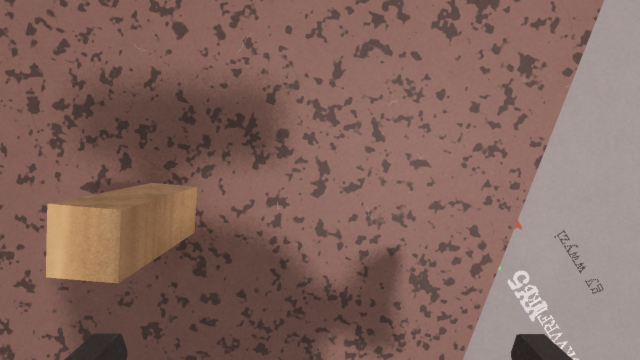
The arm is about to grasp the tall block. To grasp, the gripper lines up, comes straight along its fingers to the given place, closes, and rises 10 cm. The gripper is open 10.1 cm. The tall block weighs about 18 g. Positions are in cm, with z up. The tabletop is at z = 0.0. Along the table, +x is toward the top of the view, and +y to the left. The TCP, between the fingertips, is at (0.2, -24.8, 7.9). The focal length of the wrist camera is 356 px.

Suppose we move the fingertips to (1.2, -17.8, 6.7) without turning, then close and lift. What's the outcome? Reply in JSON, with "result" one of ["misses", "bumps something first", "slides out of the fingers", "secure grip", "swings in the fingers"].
{"result": "misses"}

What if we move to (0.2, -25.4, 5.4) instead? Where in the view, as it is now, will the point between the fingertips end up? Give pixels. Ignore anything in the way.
(336, 302)

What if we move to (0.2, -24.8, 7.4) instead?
(319, 332)

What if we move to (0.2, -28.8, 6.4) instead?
(452, 316)
